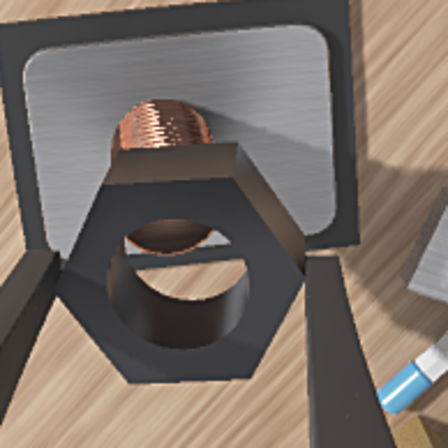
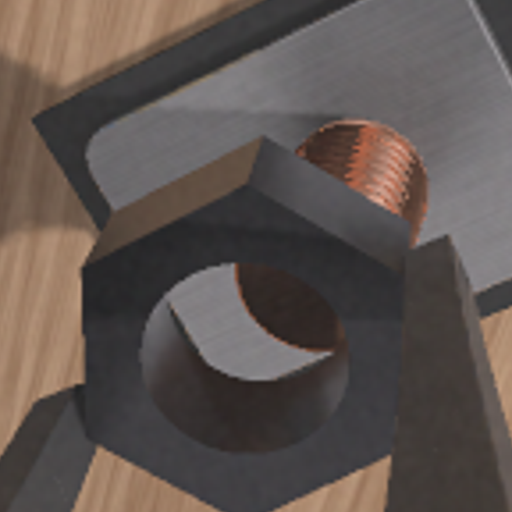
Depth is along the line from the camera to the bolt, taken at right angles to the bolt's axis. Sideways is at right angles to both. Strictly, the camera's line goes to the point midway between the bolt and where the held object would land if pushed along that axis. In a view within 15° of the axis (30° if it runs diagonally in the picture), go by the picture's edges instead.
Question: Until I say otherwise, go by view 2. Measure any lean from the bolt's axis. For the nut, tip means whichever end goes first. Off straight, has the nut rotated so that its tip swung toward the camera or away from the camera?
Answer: Away from the camera
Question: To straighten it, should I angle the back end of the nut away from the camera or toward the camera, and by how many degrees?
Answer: Away from the camera, 6 degrees
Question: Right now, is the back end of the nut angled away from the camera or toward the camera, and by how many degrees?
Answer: Toward the camera, 6 degrees
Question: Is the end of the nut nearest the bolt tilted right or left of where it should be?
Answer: left
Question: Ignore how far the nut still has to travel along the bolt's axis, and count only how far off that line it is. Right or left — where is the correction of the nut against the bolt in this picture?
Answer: Right
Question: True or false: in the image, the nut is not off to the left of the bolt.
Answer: False
